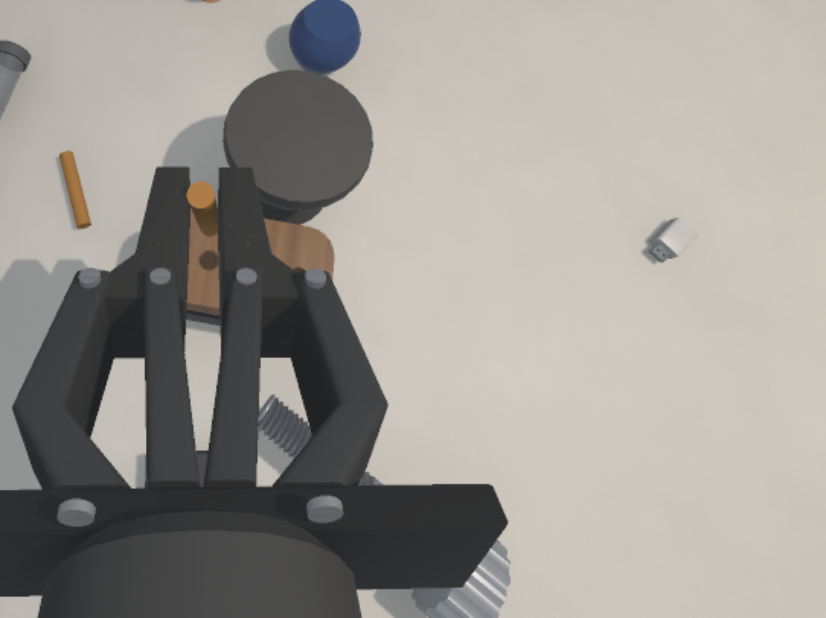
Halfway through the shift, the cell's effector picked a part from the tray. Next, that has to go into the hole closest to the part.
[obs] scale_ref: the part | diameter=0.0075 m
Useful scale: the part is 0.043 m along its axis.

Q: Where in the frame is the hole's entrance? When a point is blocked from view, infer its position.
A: (208, 260)

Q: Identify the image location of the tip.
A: (210, 225)

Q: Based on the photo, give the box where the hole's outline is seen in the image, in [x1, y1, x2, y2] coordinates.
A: [199, 250, 218, 269]

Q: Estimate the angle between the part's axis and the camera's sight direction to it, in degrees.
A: 12 degrees

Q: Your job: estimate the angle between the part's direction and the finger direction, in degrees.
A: 52 degrees

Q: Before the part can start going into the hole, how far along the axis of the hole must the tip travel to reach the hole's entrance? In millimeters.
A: Can't tell exactly from nearly end-on: about 42 to 66 mm. A side view would help.

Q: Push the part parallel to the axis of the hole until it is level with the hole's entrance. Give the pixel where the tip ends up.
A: (208, 258)

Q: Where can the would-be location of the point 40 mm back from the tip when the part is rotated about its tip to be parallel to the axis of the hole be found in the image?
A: (212, 183)

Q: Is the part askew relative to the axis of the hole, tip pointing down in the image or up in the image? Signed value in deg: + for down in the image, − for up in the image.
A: -6

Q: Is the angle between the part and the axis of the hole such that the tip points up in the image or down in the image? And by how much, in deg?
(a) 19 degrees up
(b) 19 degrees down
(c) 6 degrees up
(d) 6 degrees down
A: c

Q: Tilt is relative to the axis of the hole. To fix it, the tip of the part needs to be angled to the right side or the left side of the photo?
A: It needs to be angled to the left side.

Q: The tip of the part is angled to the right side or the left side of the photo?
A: It is angled to the right side.

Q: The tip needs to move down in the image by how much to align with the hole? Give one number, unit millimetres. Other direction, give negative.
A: 0.8

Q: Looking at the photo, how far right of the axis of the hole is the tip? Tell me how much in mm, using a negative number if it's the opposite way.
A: 0.0
